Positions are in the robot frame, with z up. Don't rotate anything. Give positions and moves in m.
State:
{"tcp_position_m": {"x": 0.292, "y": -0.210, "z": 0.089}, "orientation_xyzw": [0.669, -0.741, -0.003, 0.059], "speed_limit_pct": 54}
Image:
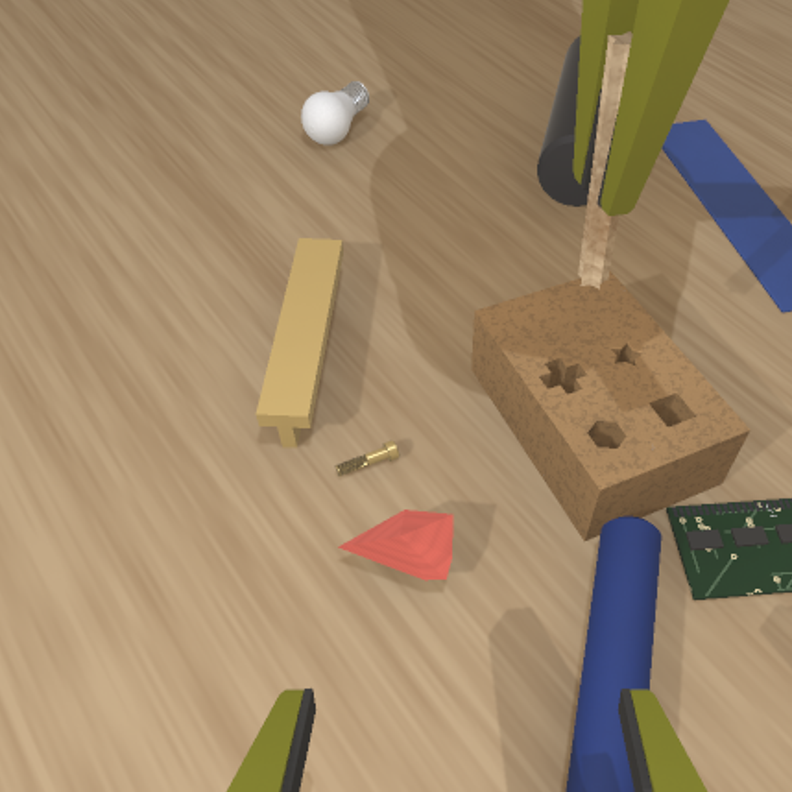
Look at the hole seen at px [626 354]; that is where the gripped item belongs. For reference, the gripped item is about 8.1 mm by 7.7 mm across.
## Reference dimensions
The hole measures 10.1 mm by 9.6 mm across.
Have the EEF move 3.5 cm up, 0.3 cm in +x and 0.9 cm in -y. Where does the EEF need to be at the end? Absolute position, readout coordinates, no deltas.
{"x": 0.295, "y": -0.219, "z": 0.124}
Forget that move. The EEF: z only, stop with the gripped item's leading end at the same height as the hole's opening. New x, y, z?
{"x": 0.292, "y": -0.210, "z": 0.052}
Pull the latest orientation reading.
[0.669, -0.741, -0.003, 0.059]
